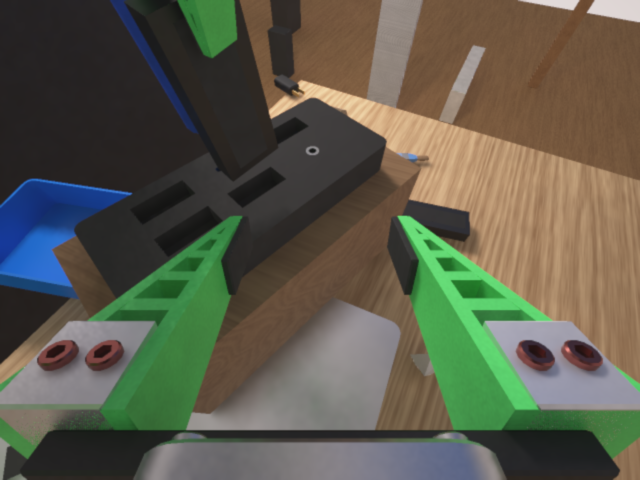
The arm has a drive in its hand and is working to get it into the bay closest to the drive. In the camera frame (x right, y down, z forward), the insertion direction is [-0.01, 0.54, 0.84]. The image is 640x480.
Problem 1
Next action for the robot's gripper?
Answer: Tilt the drive's upper end 6° to the right and 4° away from the viewer, pivoting on its tip. Shift the drive 0.09 cm to the right. Then slide it straight in.
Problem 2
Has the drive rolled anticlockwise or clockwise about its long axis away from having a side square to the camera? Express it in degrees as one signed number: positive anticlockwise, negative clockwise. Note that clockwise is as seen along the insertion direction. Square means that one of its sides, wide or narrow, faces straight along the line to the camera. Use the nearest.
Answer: 22
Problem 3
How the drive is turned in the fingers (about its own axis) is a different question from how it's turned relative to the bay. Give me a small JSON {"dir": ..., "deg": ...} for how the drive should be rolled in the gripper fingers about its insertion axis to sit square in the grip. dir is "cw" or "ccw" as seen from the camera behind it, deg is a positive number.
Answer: {"dir": "ccw", "deg": 10}
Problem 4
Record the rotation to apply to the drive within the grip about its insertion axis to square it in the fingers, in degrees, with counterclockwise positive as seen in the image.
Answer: +10°
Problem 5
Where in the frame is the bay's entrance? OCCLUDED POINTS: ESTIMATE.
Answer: (257, 186)
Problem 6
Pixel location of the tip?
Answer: (248, 158)
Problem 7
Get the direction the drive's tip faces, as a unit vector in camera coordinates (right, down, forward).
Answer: [0.06, 0.45, 0.89]
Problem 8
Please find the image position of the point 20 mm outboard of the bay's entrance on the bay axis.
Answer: (251, 163)
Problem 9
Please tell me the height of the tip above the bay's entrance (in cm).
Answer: 2.46
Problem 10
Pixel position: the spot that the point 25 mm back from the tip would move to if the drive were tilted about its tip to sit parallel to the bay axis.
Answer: (239, 121)
